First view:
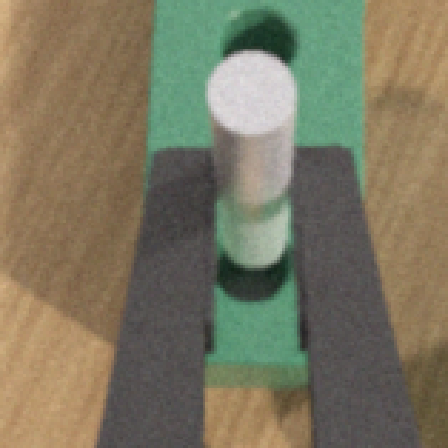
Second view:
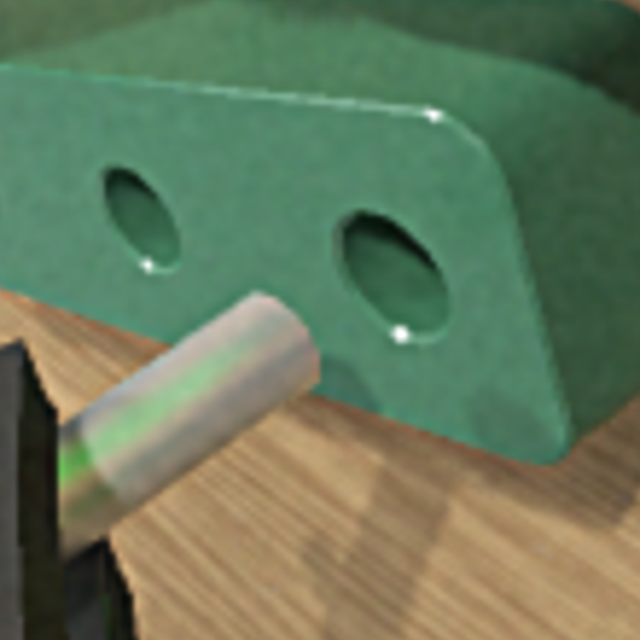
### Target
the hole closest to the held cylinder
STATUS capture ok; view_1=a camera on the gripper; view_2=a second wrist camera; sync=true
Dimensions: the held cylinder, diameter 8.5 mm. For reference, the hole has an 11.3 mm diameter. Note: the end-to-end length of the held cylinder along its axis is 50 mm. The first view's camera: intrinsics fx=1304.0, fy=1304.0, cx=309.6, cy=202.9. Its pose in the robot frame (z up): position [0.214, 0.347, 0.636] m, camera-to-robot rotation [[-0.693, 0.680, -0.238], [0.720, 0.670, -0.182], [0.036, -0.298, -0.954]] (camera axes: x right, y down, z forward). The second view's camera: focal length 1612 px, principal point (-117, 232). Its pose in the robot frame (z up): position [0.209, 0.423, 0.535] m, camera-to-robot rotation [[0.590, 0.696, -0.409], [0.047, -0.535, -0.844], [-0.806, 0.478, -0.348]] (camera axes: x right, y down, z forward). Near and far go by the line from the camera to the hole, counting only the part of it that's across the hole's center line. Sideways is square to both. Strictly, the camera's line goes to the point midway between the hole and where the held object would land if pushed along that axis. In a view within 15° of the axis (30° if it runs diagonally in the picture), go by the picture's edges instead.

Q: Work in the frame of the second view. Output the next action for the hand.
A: It's lined up and straight, so push it straight in.
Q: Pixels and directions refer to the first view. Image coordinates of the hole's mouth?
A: (250, 262)
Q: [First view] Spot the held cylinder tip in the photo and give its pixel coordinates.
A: (254, 236)
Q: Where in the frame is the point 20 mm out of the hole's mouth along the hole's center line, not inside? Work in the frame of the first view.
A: (249, 222)
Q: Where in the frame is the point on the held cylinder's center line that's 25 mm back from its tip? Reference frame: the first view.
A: (253, 176)
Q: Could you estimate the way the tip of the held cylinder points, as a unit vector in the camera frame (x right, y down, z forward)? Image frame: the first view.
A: [-0.04, 0.30, 0.95]
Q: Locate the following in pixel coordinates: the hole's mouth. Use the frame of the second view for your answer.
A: (389, 278)
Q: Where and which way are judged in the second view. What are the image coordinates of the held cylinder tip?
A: (280, 340)
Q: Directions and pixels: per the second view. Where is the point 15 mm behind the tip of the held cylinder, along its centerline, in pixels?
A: (136, 441)
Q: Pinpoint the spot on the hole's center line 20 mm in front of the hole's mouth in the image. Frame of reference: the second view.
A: (207, 406)
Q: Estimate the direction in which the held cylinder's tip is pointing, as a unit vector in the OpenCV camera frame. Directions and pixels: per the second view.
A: [0.81, -0.48, 0.35]
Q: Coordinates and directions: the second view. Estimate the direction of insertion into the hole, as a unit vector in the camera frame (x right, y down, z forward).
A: [0.81, -0.48, 0.35]
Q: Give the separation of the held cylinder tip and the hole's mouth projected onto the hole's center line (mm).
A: 11.4
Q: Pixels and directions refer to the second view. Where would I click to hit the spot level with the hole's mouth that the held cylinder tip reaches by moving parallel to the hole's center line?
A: (381, 270)
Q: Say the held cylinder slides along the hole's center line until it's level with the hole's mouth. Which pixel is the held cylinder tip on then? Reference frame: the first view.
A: (254, 258)
